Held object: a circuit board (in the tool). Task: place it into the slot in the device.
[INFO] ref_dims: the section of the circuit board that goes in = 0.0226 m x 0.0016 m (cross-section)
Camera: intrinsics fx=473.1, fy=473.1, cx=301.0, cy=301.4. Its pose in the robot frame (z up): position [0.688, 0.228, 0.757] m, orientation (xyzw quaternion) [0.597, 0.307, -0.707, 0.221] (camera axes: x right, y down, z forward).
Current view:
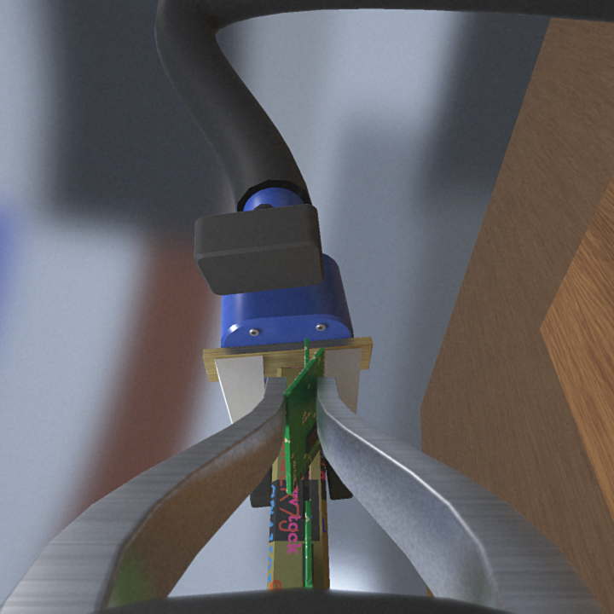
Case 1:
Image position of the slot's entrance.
(306, 487)
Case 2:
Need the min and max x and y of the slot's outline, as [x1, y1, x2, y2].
[304, 459, 309, 517]
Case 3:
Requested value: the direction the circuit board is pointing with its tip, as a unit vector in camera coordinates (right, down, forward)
[0.01, 0.83, 0.55]
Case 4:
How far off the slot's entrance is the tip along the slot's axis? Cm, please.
2.9 cm
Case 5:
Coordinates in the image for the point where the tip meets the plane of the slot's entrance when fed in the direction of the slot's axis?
(305, 505)
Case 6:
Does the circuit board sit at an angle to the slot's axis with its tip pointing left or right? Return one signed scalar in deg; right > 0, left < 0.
1
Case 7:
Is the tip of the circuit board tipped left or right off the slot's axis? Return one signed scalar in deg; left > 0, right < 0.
-1
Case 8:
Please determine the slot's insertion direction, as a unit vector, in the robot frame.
[0.00, -1.00, -0.06]
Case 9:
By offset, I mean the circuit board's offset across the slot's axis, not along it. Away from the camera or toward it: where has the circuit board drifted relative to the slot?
Toward it
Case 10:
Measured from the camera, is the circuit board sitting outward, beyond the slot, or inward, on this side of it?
Inward
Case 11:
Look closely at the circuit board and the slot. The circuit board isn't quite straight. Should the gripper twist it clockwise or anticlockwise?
anticlockwise
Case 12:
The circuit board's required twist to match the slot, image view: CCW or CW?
CCW
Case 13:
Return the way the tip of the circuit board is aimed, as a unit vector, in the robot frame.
[0.17, -0.98, -0.09]
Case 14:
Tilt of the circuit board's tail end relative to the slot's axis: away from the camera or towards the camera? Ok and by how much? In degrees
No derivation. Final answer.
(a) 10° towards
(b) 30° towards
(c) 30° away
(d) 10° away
d
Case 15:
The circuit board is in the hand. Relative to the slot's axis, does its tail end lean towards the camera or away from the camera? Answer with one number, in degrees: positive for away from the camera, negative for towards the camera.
10
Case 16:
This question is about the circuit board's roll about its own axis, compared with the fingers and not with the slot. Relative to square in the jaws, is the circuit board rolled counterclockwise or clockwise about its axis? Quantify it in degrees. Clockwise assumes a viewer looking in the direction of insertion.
28° clockwise
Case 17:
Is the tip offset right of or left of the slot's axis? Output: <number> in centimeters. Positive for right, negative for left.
-0.1
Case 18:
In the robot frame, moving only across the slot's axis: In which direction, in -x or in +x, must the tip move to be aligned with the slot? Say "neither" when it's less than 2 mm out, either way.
-x
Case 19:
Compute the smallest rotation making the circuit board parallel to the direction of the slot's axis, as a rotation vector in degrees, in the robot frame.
[-2, 1, -10]
